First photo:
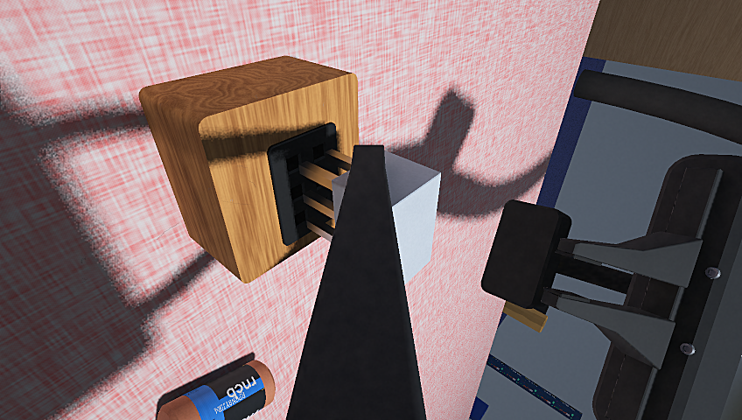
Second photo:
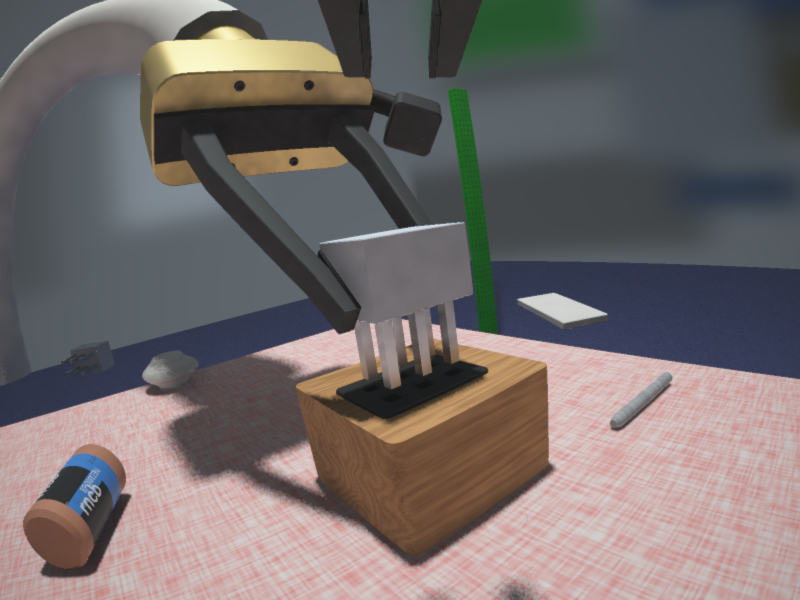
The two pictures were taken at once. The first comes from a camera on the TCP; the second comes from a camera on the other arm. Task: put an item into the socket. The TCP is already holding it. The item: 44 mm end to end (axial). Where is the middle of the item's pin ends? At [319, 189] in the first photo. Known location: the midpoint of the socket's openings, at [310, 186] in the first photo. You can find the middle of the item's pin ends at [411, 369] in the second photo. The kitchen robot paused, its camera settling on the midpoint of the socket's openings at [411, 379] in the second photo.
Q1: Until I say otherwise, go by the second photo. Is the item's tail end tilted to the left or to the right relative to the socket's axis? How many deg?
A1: 0 degrees
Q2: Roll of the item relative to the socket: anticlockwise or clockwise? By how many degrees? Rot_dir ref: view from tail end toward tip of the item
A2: Anticlockwise, 1 degree
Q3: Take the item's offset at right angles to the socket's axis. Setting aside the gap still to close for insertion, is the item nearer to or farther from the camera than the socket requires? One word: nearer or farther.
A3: nearer
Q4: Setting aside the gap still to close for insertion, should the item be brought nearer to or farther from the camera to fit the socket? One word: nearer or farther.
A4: farther
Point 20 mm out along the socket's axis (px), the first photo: [348, 206]
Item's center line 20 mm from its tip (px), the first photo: [358, 209]
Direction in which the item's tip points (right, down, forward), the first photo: [-0.76, -0.39, 0.53]
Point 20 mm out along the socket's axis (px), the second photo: [403, 320]
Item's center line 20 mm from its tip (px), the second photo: [403, 308]
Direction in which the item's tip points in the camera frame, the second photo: [0.14, 0.97, 0.19]
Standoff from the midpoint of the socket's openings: 3.8 mm
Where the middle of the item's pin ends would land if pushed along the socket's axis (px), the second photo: [413, 380]
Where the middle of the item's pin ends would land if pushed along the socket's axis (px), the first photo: [312, 185]
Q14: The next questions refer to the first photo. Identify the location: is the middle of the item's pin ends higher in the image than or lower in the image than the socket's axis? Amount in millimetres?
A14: Higher, 0.6 mm
